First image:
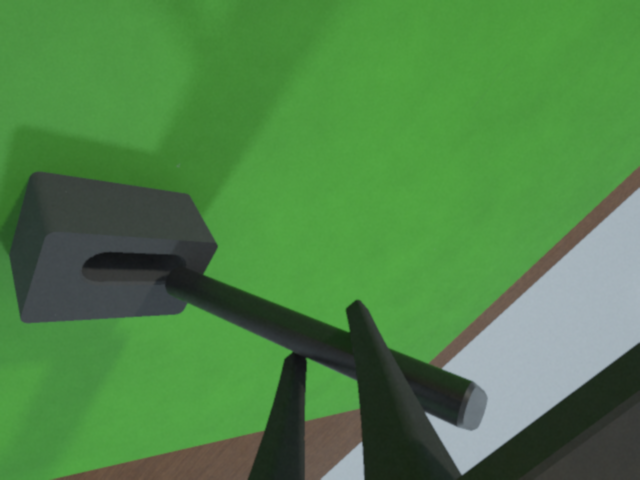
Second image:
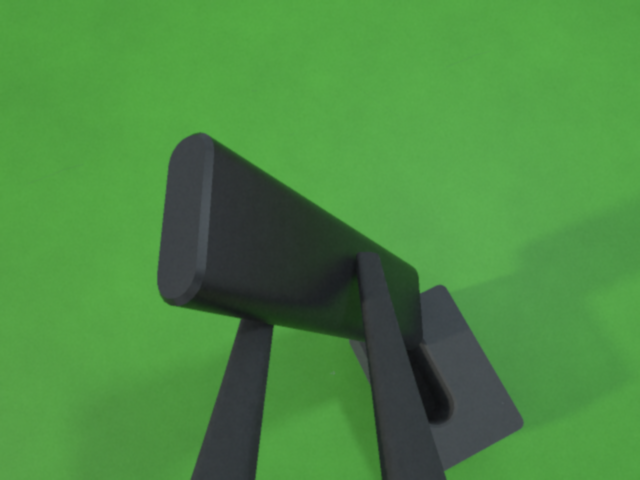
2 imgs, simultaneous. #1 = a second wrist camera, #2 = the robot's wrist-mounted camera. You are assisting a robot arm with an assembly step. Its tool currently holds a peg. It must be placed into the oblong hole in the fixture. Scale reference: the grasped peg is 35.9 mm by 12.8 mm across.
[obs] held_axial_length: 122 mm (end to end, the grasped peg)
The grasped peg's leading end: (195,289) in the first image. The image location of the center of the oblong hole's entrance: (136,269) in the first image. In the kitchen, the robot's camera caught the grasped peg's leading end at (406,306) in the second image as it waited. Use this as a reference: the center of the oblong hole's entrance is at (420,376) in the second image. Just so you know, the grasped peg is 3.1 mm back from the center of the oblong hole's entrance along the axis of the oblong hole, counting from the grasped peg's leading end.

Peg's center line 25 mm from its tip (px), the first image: (236,306)
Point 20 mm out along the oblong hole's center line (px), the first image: (152,308)
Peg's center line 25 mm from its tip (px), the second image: (382,296)
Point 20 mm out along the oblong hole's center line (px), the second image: (432,374)
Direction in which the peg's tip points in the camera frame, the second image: [0.52, 0.25, 0.82]
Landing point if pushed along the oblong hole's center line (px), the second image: (405,307)
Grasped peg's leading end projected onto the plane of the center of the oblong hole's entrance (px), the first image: (192,283)
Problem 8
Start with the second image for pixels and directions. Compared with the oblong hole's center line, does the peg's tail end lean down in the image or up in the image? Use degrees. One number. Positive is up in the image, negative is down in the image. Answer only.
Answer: -1.3
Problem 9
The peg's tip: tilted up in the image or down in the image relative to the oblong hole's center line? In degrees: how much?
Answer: 1.3° up
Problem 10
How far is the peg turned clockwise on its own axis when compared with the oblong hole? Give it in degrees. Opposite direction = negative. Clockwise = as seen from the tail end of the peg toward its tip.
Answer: 25.5
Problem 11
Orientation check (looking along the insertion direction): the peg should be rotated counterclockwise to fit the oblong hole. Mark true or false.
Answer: True
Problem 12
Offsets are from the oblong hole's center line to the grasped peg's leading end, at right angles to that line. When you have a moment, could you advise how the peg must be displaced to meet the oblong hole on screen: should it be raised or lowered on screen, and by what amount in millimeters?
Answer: Lowered, 28.1 mm
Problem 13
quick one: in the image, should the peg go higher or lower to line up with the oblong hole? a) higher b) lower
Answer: b
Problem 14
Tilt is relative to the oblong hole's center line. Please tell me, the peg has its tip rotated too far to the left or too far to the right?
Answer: Too far to the right.
